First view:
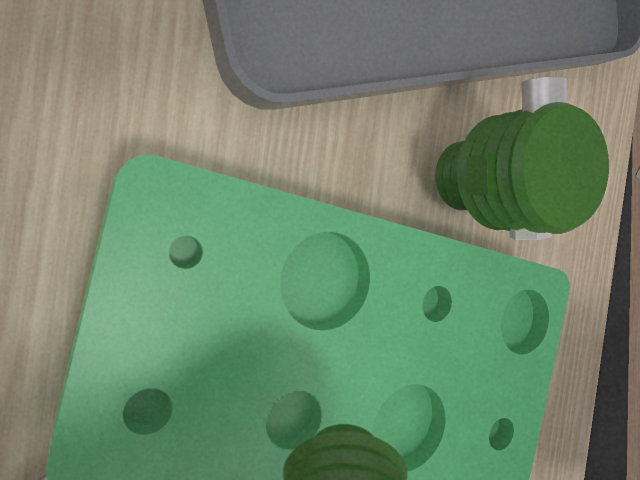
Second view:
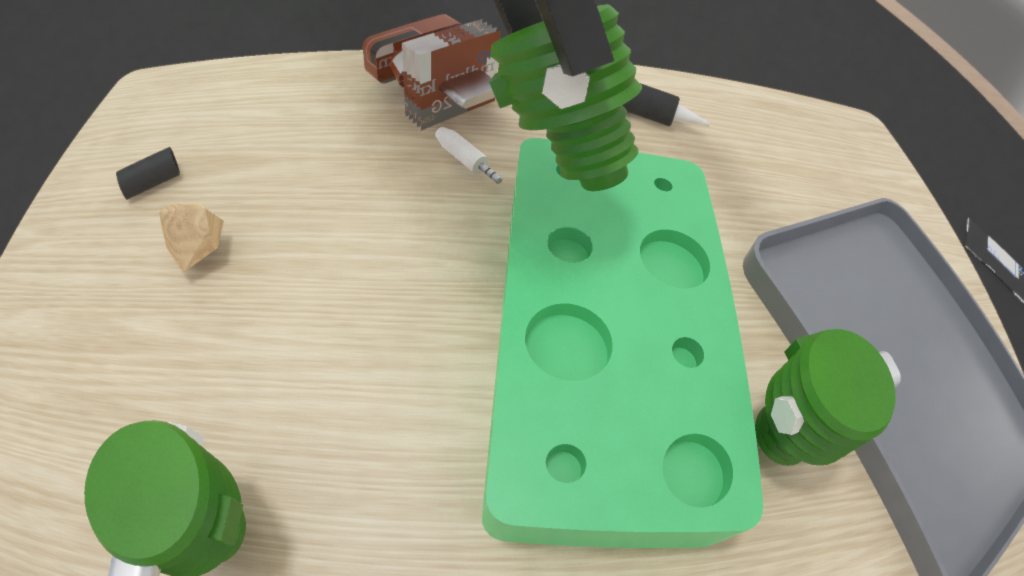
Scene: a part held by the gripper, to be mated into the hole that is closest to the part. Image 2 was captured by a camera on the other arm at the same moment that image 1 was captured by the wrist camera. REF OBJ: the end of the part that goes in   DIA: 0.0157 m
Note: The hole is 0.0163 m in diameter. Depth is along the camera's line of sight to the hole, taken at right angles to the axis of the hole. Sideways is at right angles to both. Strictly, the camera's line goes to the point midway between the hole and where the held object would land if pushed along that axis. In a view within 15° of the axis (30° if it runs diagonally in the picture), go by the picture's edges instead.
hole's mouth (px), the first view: (295, 420)
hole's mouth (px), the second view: (570, 244)
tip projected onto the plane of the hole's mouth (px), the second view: (586, 241)
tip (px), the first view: (344, 449)
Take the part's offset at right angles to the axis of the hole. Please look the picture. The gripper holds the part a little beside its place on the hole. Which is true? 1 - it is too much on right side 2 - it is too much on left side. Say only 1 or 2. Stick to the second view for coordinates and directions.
1
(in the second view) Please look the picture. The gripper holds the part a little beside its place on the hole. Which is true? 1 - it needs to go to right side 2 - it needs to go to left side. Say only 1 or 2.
2
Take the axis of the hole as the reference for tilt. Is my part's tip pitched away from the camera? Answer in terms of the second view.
No.
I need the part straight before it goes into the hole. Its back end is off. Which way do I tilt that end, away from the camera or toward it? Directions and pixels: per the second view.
Toward the camera.
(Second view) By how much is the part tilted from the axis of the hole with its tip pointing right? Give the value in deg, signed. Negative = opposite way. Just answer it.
31
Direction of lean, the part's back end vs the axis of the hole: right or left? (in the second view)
left
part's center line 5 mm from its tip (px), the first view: (344, 468)
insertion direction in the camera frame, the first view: [-0.42, -0.07, 0.91]
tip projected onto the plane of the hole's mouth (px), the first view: (293, 399)
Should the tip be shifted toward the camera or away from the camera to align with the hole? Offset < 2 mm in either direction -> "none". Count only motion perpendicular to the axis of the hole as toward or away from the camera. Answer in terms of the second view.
toward
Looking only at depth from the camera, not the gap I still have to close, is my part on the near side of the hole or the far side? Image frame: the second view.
It's on the far side.
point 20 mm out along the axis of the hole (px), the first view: (326, 454)
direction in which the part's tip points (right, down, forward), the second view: [0.36, 0.78, 0.51]
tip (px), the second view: (605, 179)
